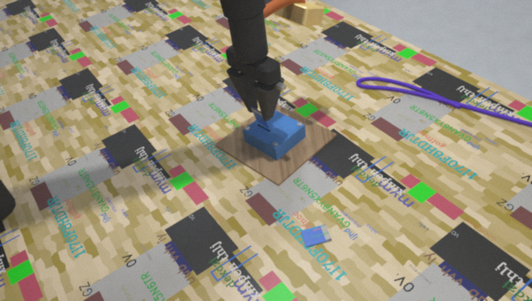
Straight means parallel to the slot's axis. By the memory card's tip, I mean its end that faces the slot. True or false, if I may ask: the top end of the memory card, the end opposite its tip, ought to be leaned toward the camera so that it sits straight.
False
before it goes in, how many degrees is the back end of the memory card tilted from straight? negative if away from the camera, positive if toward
+8°
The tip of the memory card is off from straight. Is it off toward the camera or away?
away
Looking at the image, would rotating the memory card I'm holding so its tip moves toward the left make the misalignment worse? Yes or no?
No
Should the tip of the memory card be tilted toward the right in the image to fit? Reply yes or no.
no
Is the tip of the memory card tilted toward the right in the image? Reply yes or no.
yes
